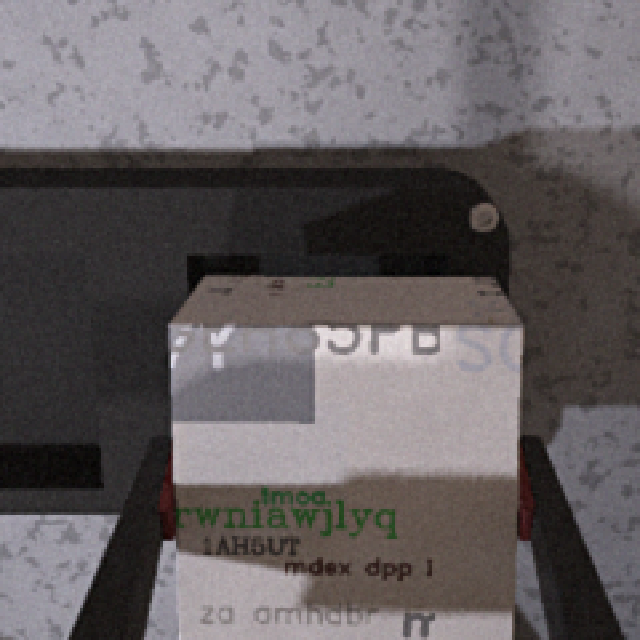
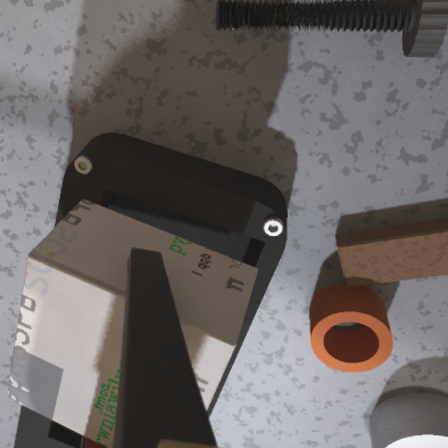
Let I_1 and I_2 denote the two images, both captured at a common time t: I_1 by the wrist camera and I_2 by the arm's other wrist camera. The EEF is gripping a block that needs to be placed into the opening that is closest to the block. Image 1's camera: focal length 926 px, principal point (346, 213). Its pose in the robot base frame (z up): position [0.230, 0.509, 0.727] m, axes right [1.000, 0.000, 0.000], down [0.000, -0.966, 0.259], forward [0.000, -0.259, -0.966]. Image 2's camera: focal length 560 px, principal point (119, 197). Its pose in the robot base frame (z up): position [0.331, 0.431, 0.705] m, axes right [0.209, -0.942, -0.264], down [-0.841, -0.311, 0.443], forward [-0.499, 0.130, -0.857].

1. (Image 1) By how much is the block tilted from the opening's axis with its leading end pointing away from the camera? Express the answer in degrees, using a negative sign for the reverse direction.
6
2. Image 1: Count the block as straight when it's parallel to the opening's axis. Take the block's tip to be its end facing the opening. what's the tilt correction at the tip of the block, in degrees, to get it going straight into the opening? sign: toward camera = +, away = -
+6°
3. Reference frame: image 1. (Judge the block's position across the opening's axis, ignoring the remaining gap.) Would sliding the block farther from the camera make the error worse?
No
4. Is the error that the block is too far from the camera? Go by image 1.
No
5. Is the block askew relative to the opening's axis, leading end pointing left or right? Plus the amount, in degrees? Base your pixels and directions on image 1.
right, 1°
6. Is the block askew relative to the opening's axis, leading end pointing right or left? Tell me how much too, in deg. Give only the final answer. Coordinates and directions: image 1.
right, 1°
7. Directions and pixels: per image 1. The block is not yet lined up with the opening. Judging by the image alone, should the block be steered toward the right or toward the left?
Toward the left
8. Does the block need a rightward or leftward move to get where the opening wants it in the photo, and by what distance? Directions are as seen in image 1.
Leftward, 5.7 mm
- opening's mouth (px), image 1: (319, 376)
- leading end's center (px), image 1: (349, 414)
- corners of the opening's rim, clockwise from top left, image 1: (186, 255), (449, 255), (442, 489), (197, 489)
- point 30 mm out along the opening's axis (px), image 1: (313, 456)
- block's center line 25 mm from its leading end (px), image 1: (346, 477)
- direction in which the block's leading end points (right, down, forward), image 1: [0.02, -0.16, 0.99]
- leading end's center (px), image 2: (146, 301)
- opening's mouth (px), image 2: (162, 279)
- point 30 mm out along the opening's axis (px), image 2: (140, 343)
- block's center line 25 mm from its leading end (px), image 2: (112, 361)
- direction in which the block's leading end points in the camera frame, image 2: [0.36, -0.42, 0.83]
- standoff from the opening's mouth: 19.7 mm
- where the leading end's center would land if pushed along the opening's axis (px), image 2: (160, 263)
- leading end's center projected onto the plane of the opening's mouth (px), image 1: (348, 366)
